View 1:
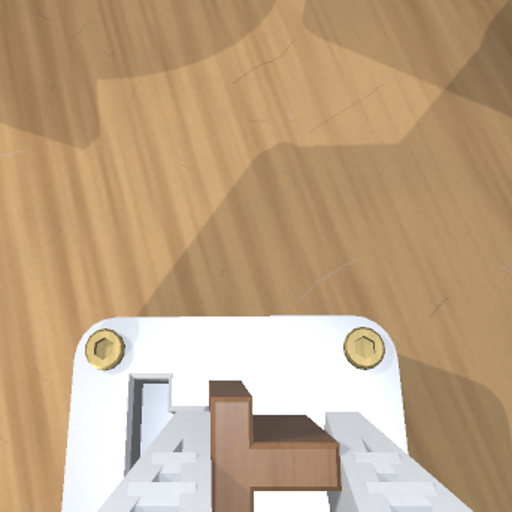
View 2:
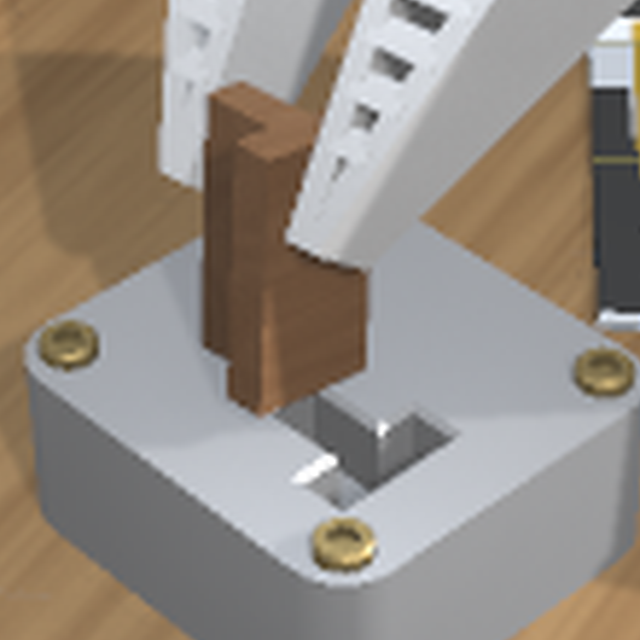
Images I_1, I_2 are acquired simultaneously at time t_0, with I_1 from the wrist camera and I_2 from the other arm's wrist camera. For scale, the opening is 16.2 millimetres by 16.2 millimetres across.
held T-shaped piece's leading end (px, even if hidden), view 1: (257, 430)
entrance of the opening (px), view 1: (179, 430)
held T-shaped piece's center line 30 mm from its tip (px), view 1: (274, 465)
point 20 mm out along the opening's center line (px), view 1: (163, 426)
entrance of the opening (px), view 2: (344, 432)
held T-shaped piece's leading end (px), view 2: (264, 369)
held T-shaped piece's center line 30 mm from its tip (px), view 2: (274, 120)
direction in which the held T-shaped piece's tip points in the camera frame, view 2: [-0.05, 0.87, 0.50]
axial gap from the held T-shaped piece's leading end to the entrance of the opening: 1 mm
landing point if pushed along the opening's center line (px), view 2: (264, 377)
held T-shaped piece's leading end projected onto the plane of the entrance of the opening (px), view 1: (257, 431)

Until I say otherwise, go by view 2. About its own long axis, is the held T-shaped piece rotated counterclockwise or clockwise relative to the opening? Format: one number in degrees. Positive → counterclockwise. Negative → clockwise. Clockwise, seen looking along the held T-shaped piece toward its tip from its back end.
0

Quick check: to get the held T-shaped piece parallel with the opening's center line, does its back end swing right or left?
left

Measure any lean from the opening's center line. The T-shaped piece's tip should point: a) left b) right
b

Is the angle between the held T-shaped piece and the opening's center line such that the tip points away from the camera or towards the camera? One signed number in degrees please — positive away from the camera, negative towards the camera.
-10

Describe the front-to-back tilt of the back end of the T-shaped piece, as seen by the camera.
Leaning away from the camera

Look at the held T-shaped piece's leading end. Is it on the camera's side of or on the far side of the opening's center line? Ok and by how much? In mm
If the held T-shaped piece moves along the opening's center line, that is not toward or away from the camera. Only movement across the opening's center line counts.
far side, 9 mm

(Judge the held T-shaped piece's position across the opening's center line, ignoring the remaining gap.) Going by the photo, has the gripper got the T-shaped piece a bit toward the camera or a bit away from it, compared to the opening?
A bit away from the camera, 9 mm.

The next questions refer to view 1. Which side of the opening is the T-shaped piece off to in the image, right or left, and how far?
Right, 13 mm

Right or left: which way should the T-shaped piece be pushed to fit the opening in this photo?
It should be pushed to the left.
